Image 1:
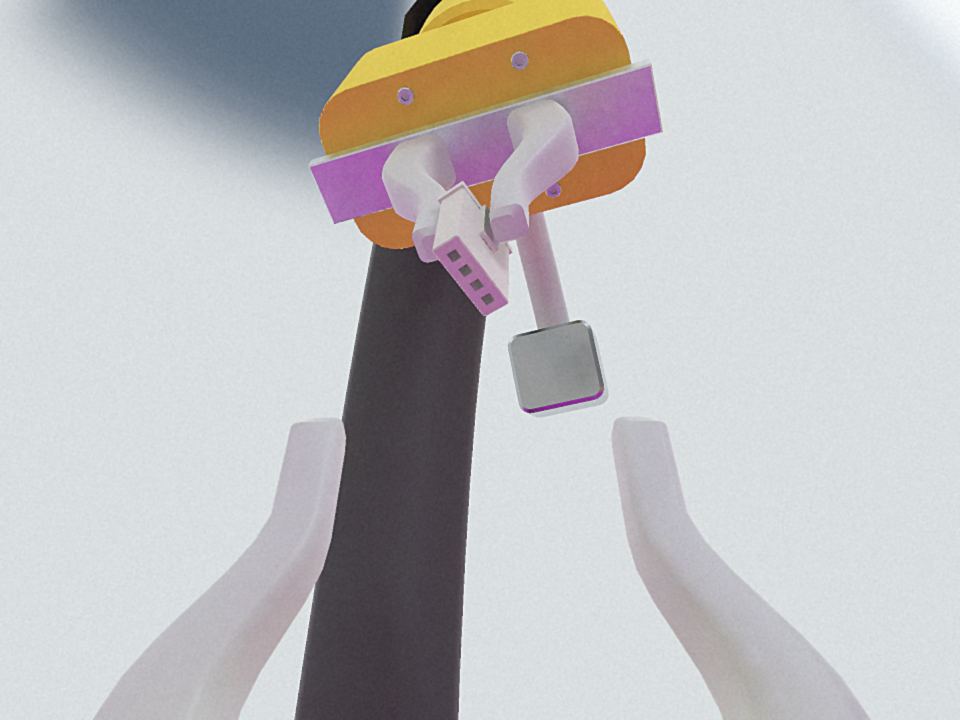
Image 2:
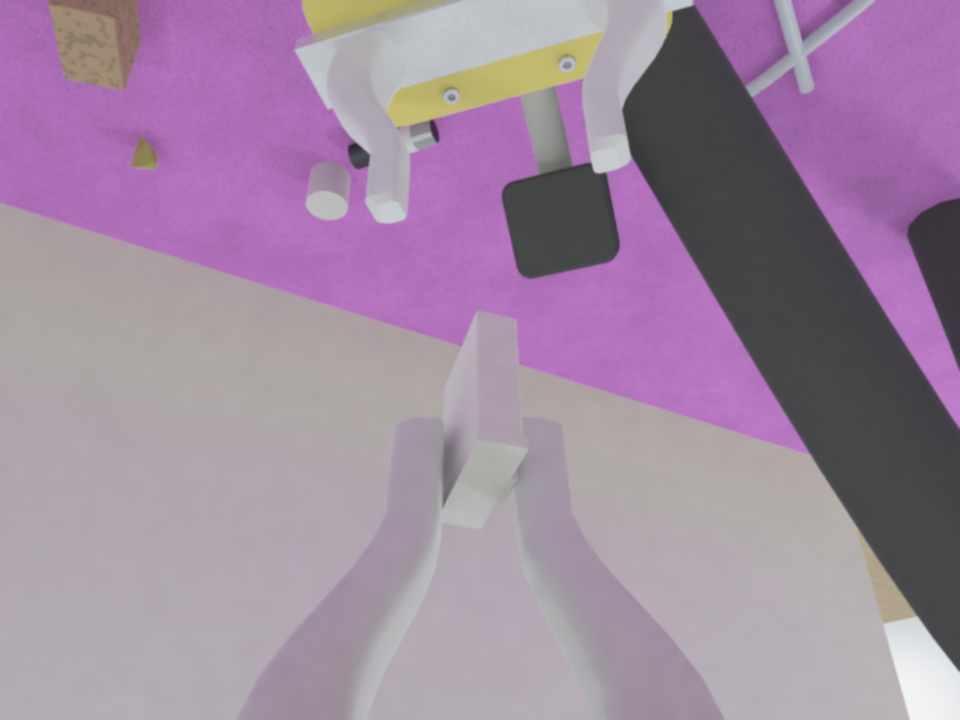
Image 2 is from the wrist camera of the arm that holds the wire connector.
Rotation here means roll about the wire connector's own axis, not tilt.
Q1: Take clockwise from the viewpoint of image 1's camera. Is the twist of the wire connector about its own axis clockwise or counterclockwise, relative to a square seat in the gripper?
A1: counterclockwise

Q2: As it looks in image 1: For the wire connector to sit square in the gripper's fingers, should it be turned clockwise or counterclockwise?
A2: clockwise

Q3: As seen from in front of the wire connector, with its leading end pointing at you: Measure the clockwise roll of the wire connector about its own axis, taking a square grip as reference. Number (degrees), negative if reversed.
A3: -17.5

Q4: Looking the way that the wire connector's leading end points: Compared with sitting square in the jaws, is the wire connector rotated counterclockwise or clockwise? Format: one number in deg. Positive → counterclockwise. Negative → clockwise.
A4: -17.5
